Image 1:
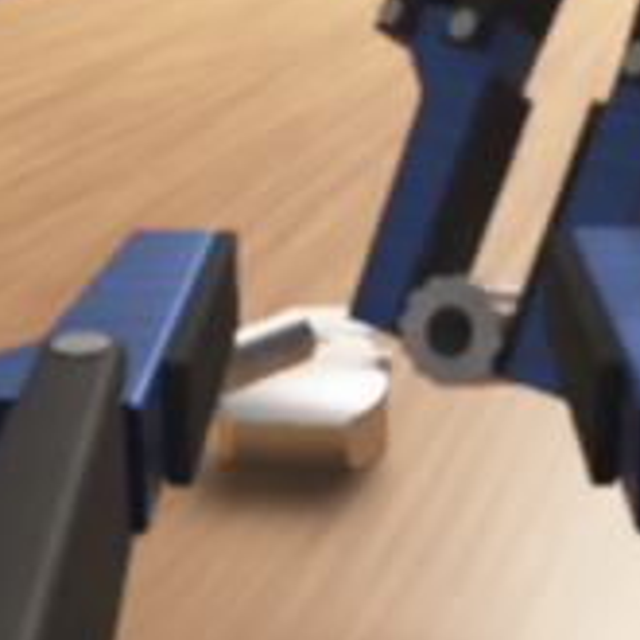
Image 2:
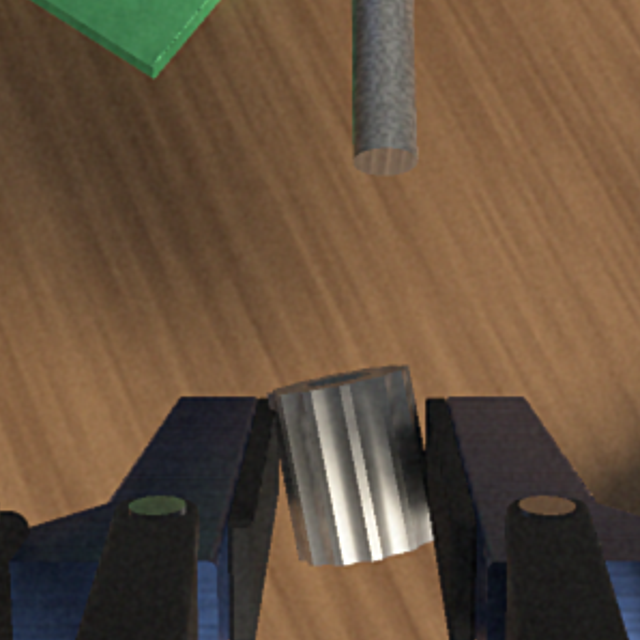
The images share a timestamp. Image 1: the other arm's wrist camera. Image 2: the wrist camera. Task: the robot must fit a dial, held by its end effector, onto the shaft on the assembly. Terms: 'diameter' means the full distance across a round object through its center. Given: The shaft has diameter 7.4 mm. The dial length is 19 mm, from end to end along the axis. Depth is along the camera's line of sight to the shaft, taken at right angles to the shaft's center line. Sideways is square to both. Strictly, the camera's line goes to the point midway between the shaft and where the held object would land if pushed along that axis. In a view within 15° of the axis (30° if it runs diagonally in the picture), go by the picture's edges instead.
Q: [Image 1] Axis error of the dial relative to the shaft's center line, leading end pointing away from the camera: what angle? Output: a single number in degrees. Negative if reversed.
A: -21

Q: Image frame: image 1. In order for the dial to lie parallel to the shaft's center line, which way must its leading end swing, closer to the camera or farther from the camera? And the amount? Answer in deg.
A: farther, 21 degrees

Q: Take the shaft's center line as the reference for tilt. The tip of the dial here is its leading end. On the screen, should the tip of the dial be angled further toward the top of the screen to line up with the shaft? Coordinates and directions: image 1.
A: No

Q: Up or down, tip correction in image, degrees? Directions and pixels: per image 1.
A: Down 12°

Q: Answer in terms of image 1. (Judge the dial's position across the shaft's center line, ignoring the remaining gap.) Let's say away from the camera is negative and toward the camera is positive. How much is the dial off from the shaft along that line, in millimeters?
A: +1.9 mm
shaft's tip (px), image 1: (297,336)
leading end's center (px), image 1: (449,331)
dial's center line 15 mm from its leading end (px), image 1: (494,333)
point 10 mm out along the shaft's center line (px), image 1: (350,314)
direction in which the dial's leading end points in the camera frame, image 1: [-0.48, -0.16, -0.86]
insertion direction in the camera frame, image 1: [-0.68, 0.17, -0.72]
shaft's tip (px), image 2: (385,162)
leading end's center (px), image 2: (337,379)
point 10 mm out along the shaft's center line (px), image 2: (386,243)
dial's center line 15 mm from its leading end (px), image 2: (363,512)
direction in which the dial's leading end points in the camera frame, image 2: [-0.19, -0.98, -0.01]
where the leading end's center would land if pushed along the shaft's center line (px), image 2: (336,181)
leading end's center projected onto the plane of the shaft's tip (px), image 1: (327,385)

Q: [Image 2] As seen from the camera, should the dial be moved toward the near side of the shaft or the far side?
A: near

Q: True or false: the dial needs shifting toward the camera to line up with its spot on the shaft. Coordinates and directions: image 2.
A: True
